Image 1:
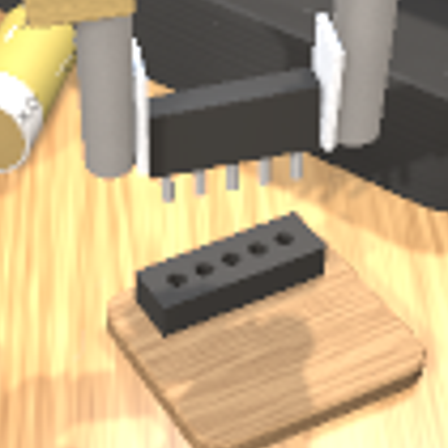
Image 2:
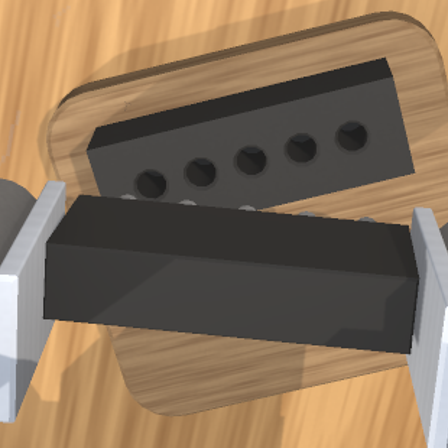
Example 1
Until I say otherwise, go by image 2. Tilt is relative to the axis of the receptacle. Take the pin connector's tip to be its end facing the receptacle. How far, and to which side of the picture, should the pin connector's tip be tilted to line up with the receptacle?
4° to the left

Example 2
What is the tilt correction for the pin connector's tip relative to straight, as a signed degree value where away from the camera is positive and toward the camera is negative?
-5°

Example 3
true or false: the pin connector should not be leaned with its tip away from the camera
true

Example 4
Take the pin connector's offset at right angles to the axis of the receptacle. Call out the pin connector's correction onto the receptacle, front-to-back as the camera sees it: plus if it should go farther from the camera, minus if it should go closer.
+1 mm

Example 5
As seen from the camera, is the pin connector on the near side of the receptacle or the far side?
near

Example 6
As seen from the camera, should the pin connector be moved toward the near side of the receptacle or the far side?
far

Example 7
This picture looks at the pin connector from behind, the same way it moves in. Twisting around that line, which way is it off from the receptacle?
Clockwise.

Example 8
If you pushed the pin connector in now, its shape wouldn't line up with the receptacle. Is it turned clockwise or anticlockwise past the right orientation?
It's turned clockwise past it.
